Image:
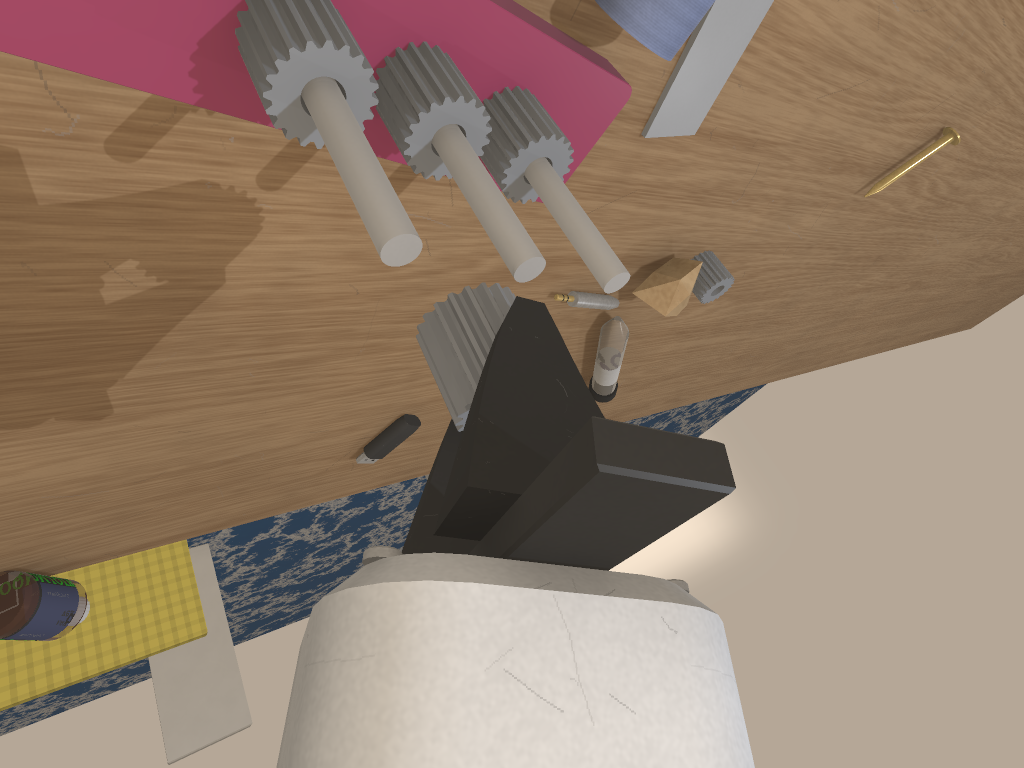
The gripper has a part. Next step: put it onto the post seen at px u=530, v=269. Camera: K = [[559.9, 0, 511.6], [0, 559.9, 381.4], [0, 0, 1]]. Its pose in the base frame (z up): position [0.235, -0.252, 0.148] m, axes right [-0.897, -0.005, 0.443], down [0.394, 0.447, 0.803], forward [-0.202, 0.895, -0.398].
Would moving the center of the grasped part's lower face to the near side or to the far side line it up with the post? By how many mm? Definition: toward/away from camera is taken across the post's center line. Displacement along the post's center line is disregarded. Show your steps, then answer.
Leading end at [466, 319], post at [530, 269]
Gap along the axis ≈ 1.5 mm
Pushed straight on, it lands at [464, 314]
Its miss has a component of 4.5 px to the far side
Scale that way ≈ 2.45 px/mm
Offset = 4.5 / 2.45 = 1.8 mm
Answer: 1.8 mm to the near side
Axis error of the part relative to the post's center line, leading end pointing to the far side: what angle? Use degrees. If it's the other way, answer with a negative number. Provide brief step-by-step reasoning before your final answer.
If it were straight, the part would be seen about 59° from end-on
It's seen about 58° from end-on
Its rear end leans 59 - 58 = 1° to the near side, so its leading end points to the far side
Answer: 1
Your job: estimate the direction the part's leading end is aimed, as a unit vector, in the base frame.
[-0.03, 0.00, -1.00]
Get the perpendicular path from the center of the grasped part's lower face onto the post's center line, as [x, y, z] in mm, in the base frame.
[-16.2, -6.6, 0.0]
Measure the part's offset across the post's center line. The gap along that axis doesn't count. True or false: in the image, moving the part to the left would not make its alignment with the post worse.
False
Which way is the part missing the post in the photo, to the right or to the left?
It's missing it to the left.
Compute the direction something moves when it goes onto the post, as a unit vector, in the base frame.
[0.00, 0.00, -1.00]
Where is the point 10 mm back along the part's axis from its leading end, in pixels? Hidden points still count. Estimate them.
[484, 355]
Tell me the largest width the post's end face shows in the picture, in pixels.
36
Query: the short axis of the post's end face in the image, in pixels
19
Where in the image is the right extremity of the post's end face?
[545, 260]
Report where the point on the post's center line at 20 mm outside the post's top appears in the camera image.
[574, 341]
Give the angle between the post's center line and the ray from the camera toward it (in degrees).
58
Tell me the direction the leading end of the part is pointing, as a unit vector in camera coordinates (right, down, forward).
[-0.42, -0.81, 0.41]
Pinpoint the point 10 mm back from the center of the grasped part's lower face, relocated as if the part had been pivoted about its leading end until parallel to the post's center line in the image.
[486, 355]
